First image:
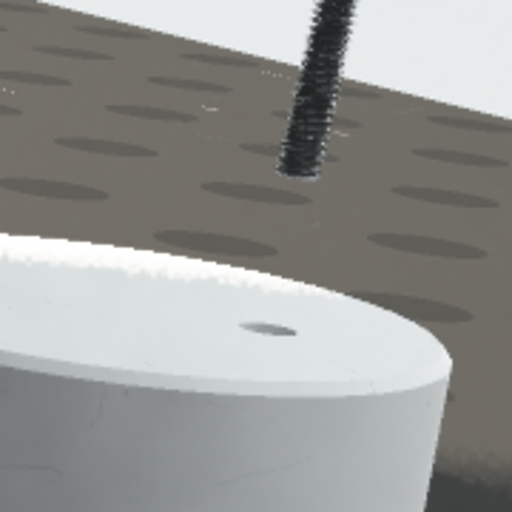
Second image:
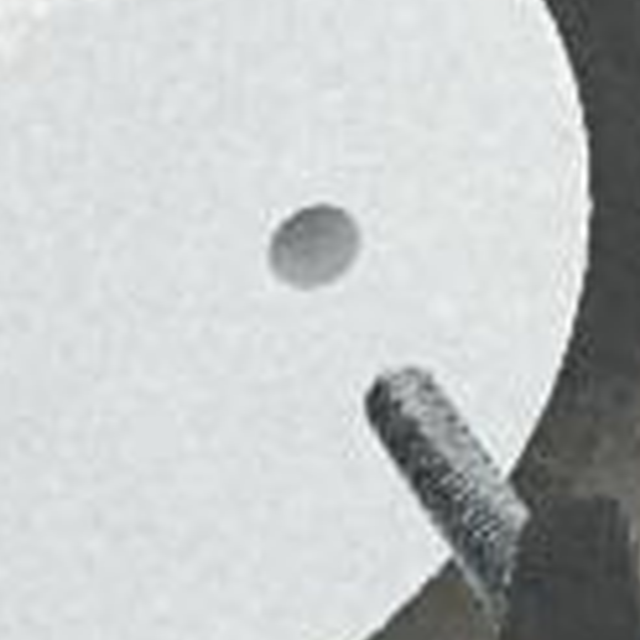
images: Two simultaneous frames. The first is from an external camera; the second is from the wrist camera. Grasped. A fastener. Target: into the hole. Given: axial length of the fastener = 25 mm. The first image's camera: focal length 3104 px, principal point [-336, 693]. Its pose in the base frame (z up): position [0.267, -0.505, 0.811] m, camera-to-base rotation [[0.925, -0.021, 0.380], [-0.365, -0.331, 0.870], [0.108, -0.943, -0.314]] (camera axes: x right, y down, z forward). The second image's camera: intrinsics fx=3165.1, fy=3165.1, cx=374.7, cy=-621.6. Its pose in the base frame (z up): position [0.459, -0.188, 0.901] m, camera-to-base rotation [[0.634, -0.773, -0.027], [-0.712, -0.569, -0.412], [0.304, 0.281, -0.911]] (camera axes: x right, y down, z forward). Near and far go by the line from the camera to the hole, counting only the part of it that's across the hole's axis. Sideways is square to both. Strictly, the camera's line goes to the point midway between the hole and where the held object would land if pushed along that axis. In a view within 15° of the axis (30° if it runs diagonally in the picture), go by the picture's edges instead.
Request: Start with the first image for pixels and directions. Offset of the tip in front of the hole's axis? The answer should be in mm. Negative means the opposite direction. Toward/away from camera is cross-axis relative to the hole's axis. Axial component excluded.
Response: 0.4
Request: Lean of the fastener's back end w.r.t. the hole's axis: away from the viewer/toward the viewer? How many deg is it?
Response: 1 degree away
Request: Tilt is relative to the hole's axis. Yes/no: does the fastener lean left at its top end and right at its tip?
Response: no
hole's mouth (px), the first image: [267, 329]
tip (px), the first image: [296, 176]
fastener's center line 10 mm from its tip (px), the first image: [323, 58]
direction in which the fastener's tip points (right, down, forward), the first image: [-0.17, 0.94, 0.30]
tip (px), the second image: [398, 397]
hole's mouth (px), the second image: [314, 247]
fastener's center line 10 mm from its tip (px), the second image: [477, 514]
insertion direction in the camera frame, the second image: [-0.30, -0.28, 0.91]
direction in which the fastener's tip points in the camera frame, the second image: [-0.35, -0.24, 0.90]
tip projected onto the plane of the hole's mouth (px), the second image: [319, 251]
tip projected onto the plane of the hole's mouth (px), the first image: [269, 330]
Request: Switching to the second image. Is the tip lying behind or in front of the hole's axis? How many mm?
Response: 0.4 mm behind
